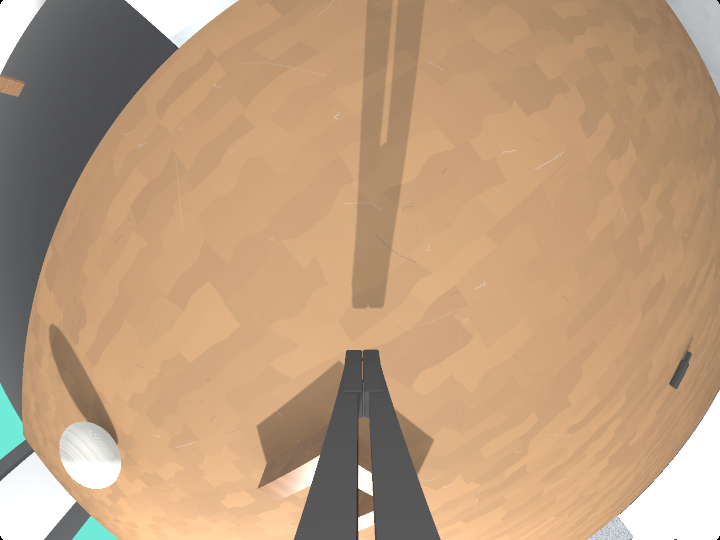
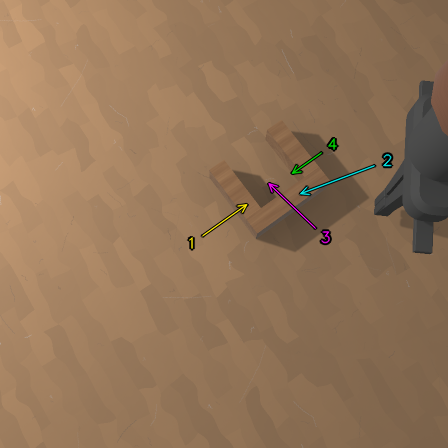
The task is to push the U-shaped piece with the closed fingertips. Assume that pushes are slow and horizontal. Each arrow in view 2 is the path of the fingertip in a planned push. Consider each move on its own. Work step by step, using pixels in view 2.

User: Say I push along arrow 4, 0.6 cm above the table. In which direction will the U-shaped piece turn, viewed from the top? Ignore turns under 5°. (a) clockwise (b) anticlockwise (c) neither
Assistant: Center of mass: (273, 185)
Path: (321, 152) to (292, 173)
The line of the push goes through the center of mass.
That leaves almost no lever to turn it.
Answer: c

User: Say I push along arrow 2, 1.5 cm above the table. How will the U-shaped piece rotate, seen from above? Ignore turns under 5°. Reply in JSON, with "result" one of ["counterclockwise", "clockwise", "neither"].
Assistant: Center of mass: (273, 185)
Path: (374, 165) to (300, 193)
Looking along the push, its line passes 1.6 cm left of the center of mass.
Pushing on the left turns it clockwise.
Answer: {"result": "clockwise"}
